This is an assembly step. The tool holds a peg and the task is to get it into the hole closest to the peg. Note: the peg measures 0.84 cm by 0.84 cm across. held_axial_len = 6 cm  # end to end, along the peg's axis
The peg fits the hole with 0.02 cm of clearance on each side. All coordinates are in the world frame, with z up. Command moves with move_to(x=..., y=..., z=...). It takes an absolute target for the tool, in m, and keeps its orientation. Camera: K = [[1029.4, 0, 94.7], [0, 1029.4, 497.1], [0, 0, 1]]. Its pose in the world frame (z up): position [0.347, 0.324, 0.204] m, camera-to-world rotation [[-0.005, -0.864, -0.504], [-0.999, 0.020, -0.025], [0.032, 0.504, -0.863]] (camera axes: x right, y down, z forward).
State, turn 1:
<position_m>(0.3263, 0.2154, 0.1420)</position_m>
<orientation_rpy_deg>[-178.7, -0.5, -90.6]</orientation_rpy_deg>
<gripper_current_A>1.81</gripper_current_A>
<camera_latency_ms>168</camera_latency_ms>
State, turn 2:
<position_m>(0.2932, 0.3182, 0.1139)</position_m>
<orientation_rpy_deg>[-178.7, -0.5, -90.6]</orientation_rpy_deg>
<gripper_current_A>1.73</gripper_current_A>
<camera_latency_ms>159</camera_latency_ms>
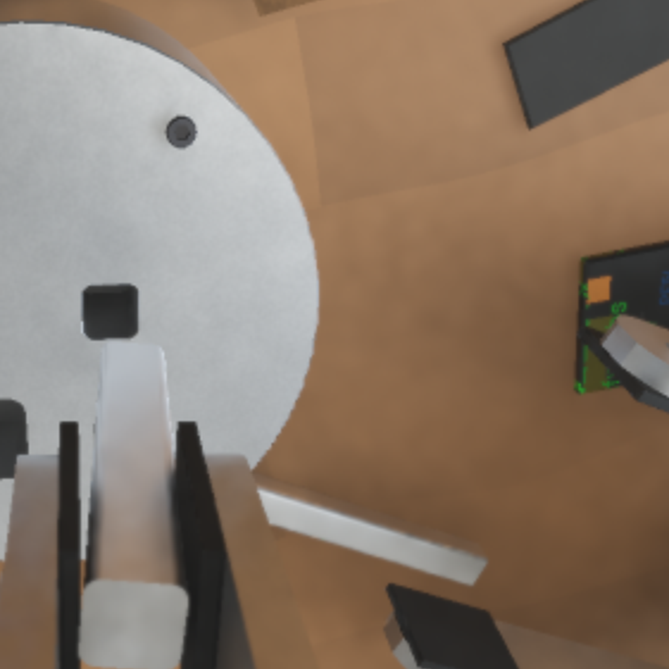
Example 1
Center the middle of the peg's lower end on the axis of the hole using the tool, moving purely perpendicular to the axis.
move_to(x=0.2919, y=0.3197, z=0.1139)

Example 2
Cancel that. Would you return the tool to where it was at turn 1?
move_to(x=0.3263, y=0.2154, z=0.1420)
